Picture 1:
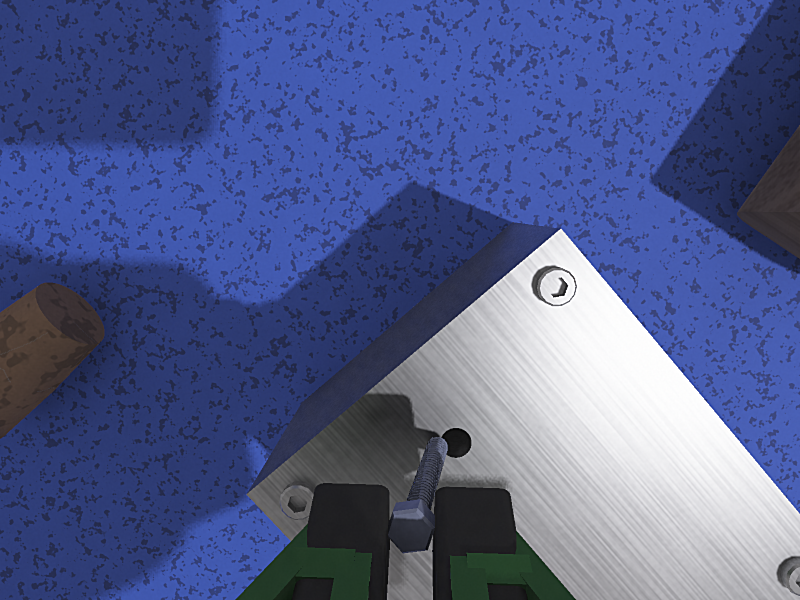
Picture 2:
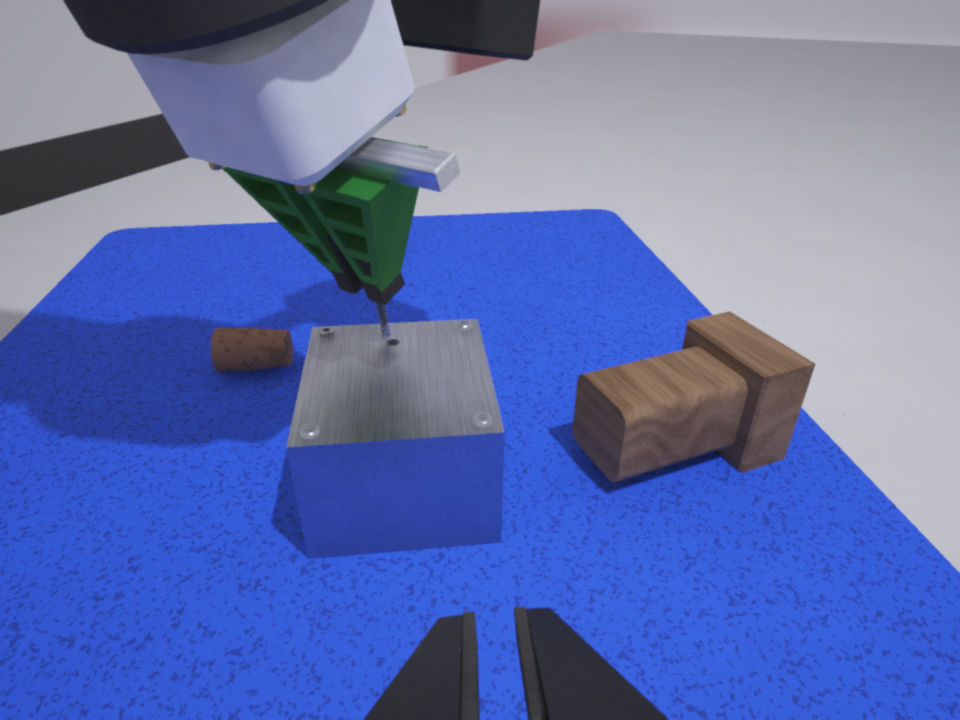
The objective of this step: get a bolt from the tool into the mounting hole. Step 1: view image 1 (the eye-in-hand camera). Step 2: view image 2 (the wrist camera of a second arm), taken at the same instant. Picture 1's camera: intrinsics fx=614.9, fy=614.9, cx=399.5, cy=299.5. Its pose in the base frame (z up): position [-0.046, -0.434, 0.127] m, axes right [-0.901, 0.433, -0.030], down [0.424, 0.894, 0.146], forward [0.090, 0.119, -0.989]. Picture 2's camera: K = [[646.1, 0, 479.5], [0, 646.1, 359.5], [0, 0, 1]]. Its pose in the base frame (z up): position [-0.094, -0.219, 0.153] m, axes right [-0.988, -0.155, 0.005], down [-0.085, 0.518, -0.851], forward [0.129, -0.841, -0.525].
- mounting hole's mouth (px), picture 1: [455, 442]
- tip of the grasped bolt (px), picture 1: [437, 446]
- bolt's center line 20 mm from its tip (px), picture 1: [415, 515]
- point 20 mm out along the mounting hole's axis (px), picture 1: [466, 511]
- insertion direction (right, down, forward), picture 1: [0.03, -0.15, 0.99]
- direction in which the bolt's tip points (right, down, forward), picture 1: [0.18, -0.14, 0.97]
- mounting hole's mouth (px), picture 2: [393, 342]
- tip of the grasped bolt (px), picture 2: [387, 336]
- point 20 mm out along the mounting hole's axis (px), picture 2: [389, 288]
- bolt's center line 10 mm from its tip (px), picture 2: [381, 309]
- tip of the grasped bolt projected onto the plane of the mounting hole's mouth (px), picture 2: [387, 340]
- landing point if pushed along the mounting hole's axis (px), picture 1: [437, 442]

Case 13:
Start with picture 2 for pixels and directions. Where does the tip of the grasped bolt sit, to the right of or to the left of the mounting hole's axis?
left

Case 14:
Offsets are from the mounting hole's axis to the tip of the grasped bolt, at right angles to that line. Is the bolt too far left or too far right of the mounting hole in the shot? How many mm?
Left, 1.9 mm

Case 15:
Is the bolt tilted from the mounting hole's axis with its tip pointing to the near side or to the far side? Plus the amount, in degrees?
near side, 6°

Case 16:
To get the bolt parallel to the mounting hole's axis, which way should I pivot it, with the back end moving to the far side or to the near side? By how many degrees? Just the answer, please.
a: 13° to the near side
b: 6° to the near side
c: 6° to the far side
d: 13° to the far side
b

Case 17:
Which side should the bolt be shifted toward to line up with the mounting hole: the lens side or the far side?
the lens side

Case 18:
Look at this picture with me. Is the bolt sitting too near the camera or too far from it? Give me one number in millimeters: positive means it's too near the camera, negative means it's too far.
-1.8 mm

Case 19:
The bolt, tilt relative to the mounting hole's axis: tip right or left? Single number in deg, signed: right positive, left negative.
6

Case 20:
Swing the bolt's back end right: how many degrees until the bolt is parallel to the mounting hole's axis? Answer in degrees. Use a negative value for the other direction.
6
